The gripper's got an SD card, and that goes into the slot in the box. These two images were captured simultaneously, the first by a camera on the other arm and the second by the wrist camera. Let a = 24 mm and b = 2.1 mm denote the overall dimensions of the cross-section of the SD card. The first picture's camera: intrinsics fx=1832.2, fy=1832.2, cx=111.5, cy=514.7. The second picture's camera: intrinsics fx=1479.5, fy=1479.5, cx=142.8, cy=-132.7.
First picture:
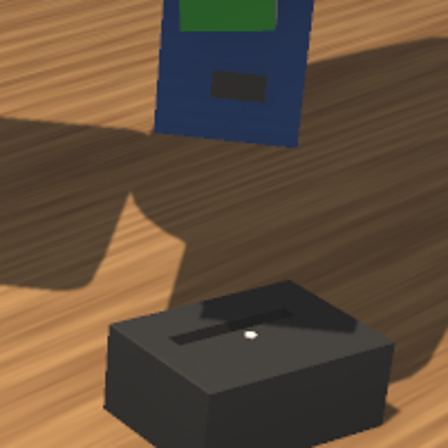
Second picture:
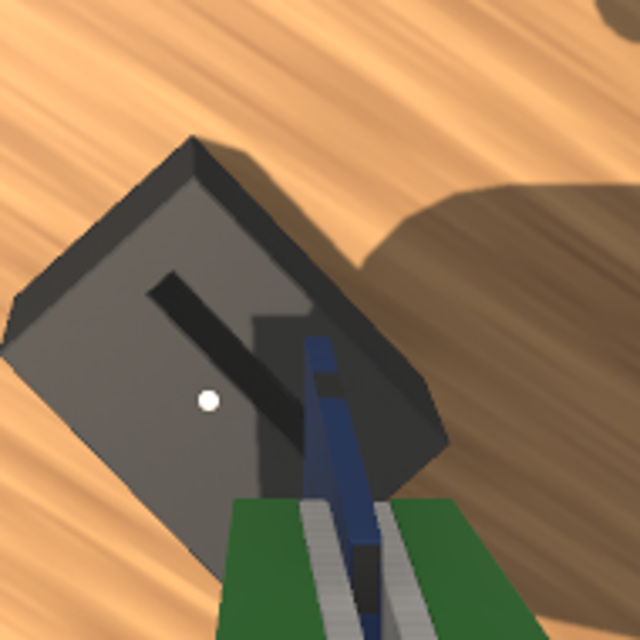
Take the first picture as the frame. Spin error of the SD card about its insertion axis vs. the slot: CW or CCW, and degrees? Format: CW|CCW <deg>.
CW 43
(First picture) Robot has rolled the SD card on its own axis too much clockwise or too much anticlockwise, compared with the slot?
clockwise
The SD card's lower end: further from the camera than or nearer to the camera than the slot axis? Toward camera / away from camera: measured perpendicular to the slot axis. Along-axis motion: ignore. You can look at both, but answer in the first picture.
further
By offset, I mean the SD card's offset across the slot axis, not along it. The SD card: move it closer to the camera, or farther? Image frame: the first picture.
Closer
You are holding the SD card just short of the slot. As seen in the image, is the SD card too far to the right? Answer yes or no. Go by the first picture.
No
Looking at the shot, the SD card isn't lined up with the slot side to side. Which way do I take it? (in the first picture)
Right
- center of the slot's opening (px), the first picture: (233, 324)
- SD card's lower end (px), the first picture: (225, 138)
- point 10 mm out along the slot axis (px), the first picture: (238, 271)
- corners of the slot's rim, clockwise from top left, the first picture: (167, 336), (283, 306), (296, 314), (180, 344)
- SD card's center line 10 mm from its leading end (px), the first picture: (230, 80)
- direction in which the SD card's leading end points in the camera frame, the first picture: [-0.06, 0.85, 0.52]
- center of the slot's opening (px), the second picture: (242, 368)
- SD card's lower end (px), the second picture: (316, 472)
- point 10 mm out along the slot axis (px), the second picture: (247, 411)
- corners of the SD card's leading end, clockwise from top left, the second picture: (304, 336), (329, 336), (327, 606), (302, 606)
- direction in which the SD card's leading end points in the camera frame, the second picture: [0.02, -0.09, 1.00]
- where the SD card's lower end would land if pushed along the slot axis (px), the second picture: (287, 326)
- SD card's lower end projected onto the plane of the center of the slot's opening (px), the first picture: (208, 310)
